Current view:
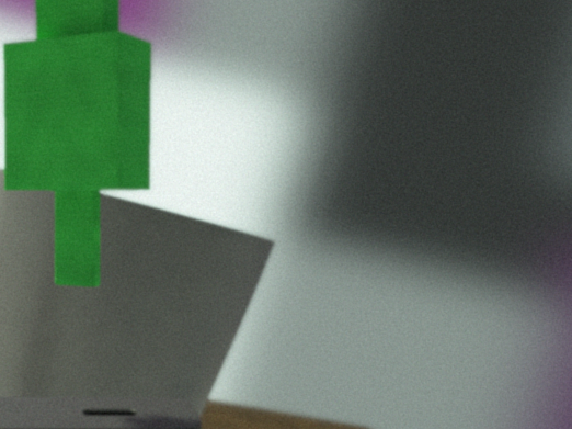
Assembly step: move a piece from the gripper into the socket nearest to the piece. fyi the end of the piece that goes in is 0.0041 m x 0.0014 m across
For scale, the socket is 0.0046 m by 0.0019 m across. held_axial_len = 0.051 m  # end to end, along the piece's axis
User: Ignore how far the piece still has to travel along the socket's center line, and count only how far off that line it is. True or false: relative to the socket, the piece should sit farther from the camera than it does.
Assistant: False
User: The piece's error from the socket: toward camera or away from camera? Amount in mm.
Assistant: Away from camera, 1.5 mm.
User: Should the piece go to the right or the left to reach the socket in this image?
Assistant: The right
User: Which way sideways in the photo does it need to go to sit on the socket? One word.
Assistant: right
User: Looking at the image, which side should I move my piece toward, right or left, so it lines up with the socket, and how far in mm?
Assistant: Right, 2.9 mm
